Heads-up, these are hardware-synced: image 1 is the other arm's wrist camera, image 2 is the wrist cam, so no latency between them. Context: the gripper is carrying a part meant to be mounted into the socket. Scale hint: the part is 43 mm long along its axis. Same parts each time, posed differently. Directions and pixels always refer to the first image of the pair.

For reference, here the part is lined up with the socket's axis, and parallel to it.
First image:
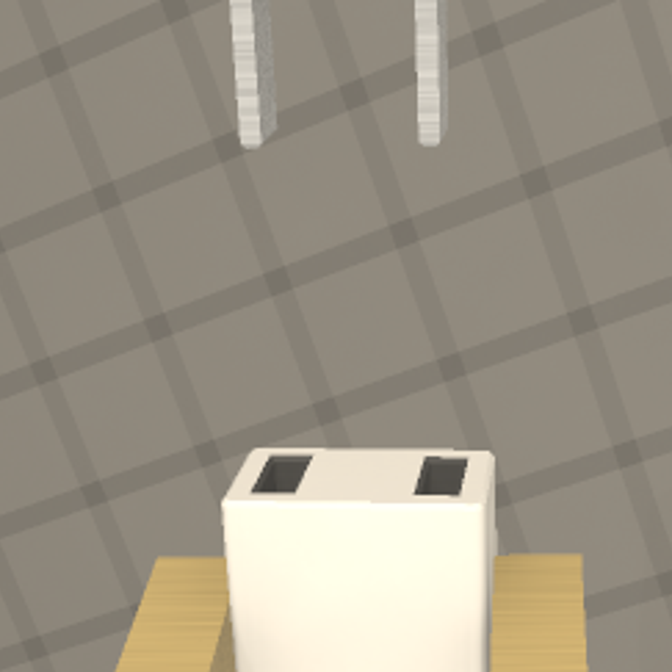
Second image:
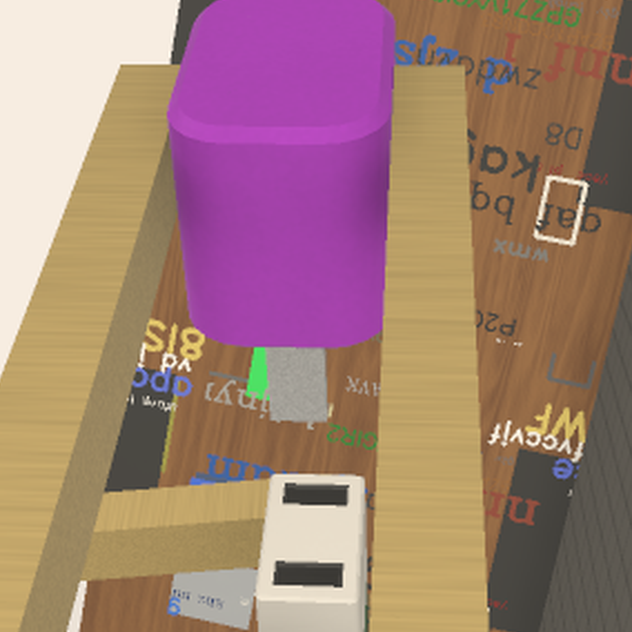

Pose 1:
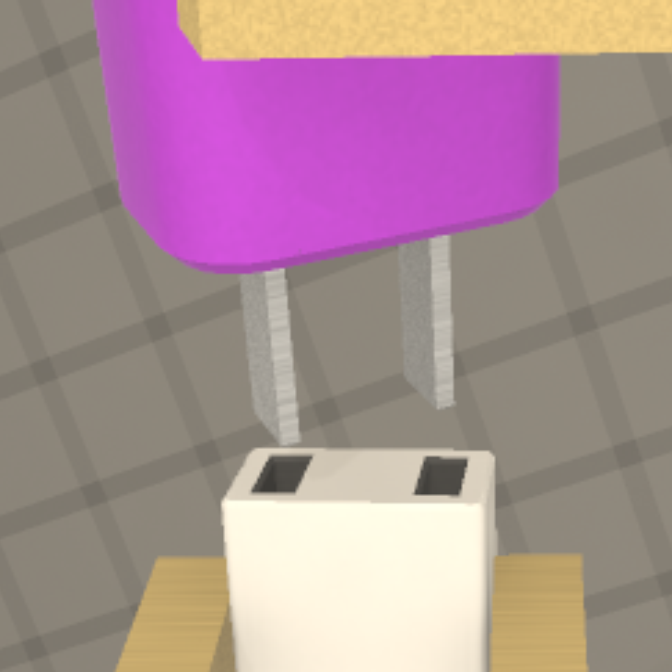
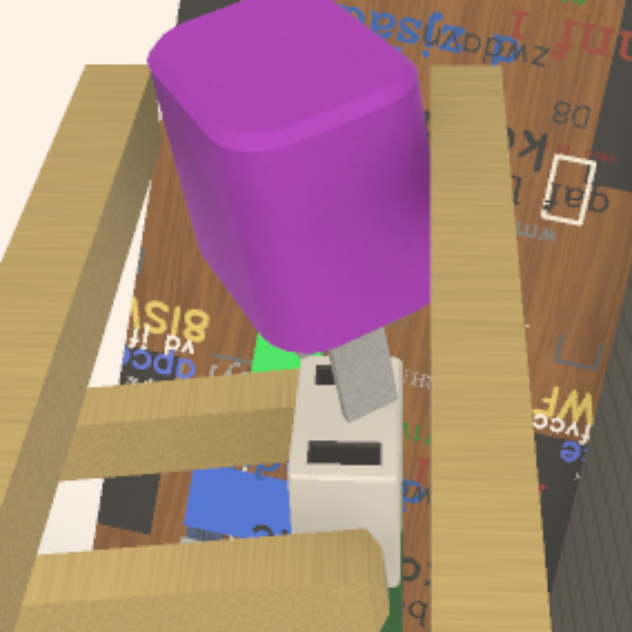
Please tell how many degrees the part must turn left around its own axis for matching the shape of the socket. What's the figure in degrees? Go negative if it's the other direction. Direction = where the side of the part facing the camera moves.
29
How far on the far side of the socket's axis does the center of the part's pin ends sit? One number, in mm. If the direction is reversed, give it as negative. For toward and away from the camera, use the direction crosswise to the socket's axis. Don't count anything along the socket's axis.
0
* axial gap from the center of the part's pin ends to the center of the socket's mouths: 5 mm

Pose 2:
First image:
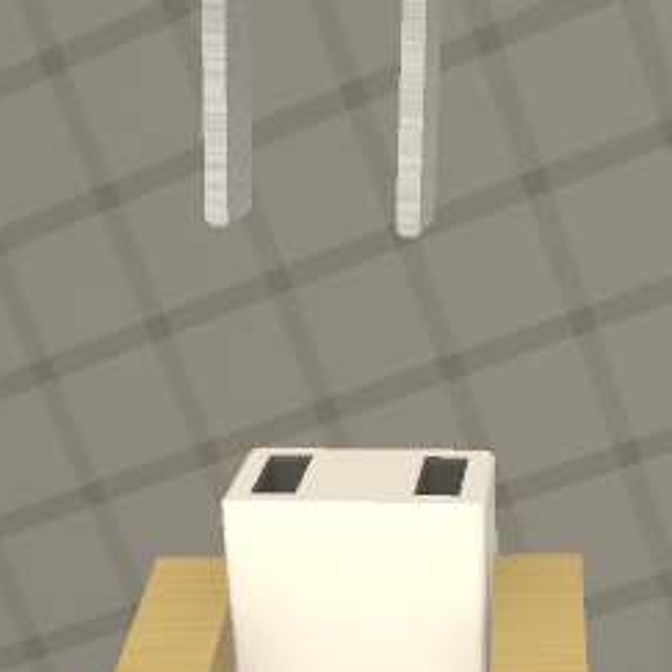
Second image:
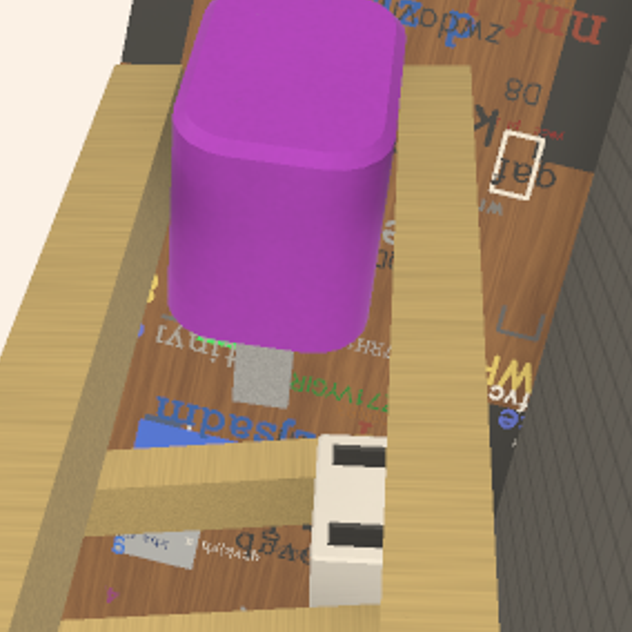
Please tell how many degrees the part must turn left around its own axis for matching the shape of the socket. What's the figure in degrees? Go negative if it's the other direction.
-3
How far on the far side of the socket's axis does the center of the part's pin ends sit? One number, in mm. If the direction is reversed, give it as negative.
-12
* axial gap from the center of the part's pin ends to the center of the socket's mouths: 22 mm

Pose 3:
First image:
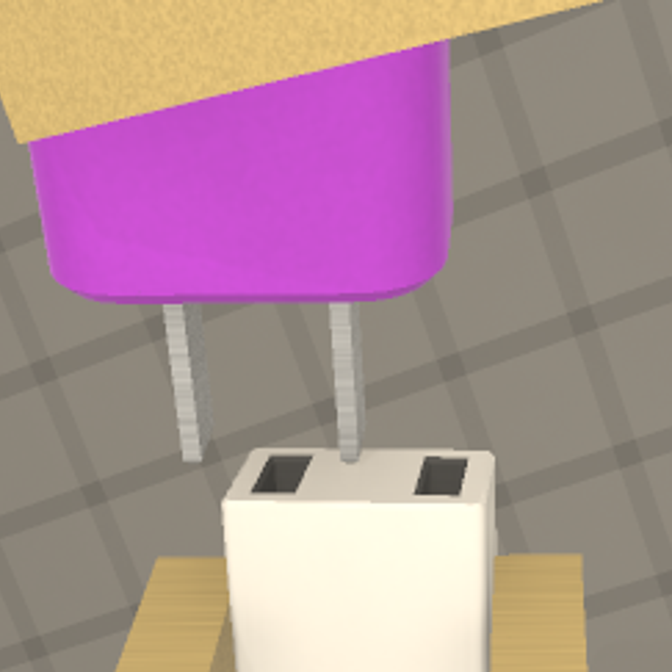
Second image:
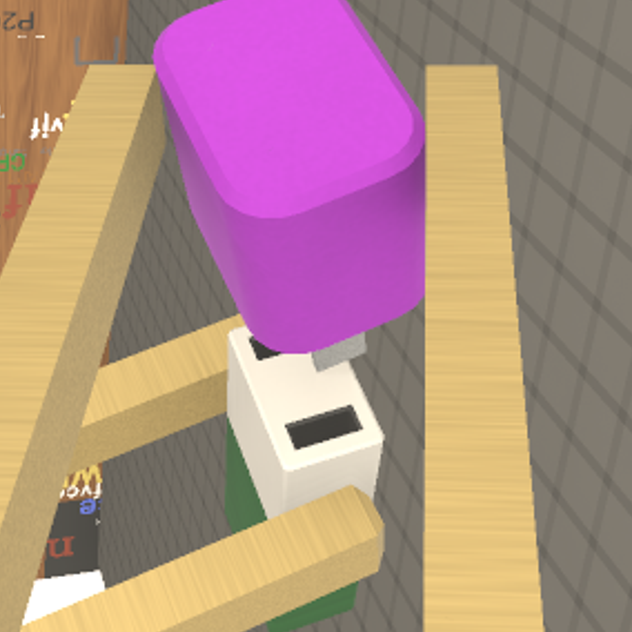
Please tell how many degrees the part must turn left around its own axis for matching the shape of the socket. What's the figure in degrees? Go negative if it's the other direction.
2
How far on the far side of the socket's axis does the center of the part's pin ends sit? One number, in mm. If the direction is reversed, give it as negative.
6
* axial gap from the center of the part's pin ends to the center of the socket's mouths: 1 mm

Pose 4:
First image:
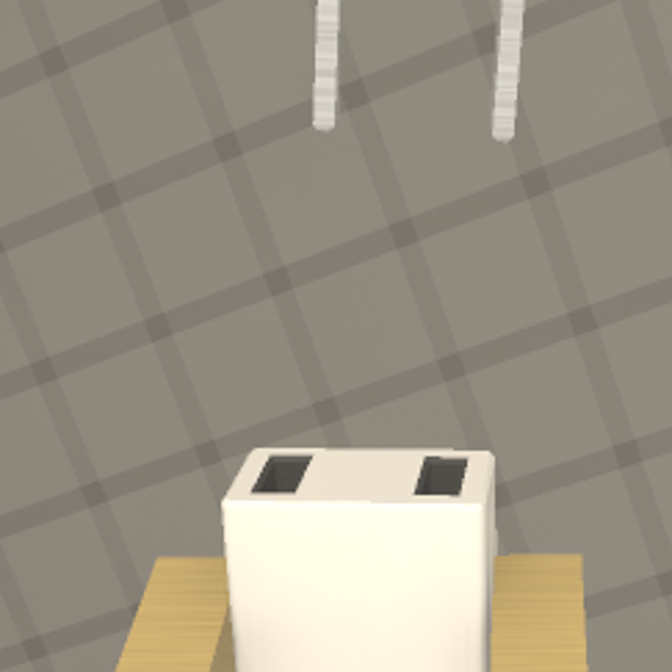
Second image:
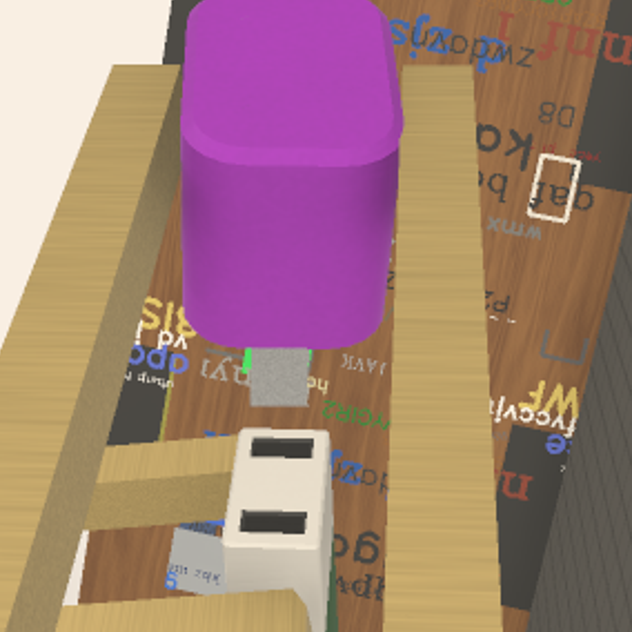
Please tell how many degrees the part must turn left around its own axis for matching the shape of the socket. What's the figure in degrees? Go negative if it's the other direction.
6
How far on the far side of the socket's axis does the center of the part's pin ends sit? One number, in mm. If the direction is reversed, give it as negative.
1
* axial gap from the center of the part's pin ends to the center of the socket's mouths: 26 mm
